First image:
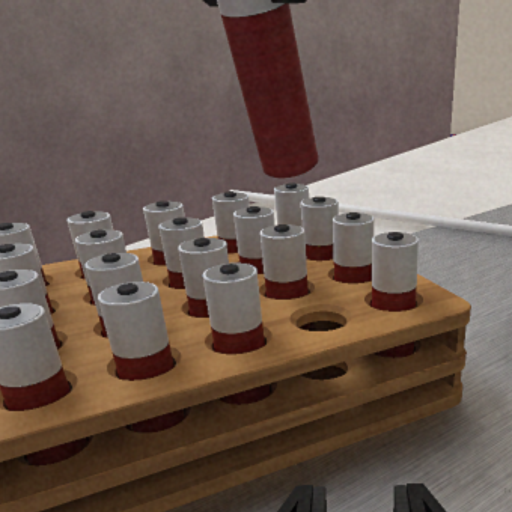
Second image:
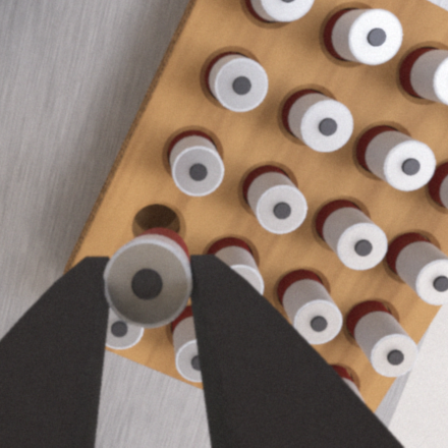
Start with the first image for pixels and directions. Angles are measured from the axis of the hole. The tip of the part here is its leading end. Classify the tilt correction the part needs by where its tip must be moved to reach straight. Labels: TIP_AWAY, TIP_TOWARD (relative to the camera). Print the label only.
TIP_TOWARD
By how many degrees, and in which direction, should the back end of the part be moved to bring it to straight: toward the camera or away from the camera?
15°, away from the camera
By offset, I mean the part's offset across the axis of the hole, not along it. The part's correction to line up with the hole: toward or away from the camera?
Away
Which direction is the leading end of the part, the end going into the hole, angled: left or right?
right
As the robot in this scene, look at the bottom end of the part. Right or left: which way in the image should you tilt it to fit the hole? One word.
left
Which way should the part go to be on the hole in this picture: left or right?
right
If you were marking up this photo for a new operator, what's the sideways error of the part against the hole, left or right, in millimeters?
Left, 5.8 mm
